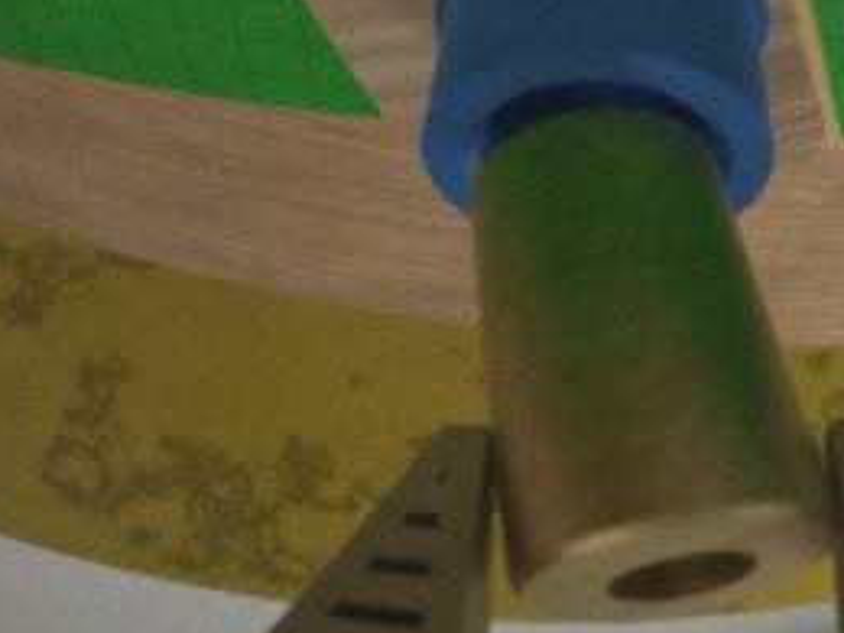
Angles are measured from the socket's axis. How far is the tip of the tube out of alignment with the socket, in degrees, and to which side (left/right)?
10 degrees, left
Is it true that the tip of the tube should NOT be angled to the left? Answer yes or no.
yes
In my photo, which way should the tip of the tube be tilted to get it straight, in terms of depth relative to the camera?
Toward the camera
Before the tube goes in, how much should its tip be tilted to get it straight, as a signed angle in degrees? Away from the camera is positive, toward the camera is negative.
-7°
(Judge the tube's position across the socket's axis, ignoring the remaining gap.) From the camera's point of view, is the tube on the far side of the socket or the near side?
The near side
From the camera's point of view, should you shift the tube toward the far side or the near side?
The far side
